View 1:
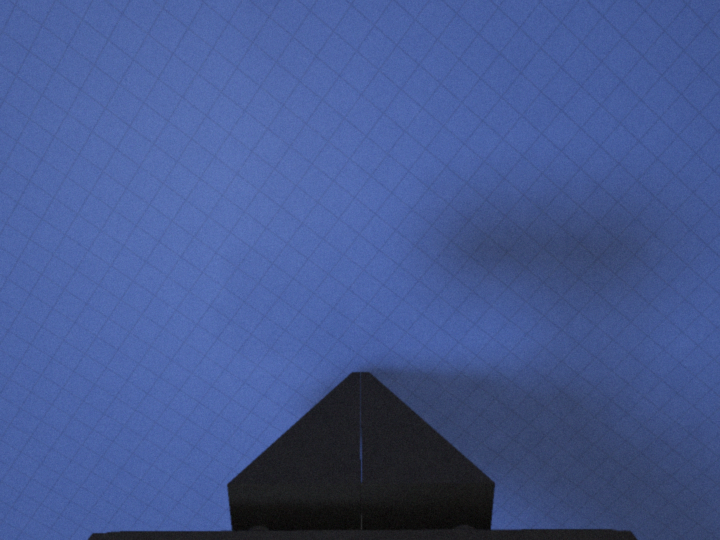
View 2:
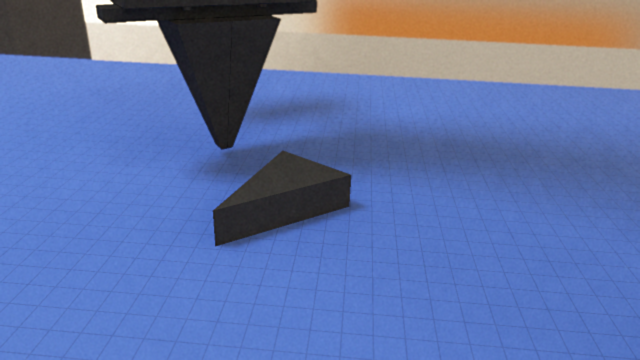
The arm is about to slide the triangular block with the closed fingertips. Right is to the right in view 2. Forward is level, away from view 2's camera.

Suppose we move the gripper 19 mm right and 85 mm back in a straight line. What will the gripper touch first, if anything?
The triangular block
